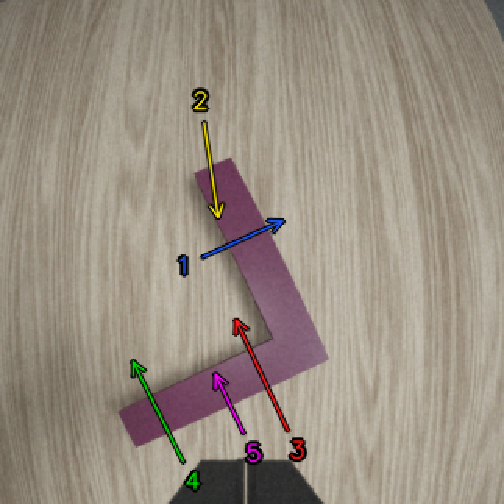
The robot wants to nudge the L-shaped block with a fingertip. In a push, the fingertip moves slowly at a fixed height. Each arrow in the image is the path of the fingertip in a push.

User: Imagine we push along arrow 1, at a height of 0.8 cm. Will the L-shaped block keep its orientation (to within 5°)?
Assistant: No
